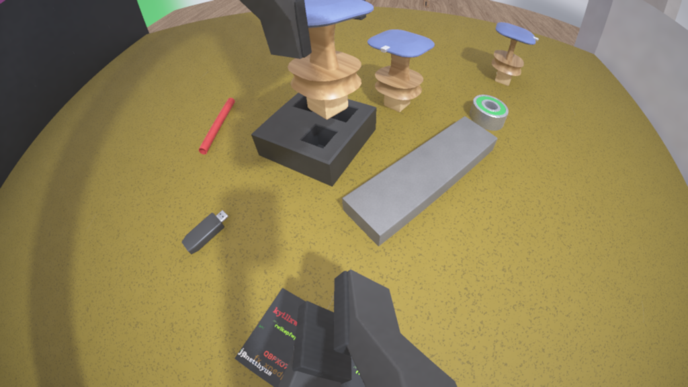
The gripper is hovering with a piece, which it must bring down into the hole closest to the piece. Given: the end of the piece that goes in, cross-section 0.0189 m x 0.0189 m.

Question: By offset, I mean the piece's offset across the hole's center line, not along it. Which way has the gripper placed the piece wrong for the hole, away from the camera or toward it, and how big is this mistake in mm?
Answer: Toward the camera, 6.5 mm.

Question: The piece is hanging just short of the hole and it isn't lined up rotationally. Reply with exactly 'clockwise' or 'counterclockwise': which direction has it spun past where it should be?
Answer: clockwise

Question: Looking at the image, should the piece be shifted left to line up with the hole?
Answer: Yes

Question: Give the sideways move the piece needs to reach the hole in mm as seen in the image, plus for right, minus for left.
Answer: -8.8 mm

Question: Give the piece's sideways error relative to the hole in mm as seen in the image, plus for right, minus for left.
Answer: +8.8 mm

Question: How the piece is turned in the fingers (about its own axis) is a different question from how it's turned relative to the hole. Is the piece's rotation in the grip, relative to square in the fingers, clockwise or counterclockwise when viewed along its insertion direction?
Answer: Clockwise

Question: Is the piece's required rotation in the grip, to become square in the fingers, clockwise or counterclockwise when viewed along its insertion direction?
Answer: Counterclockwise
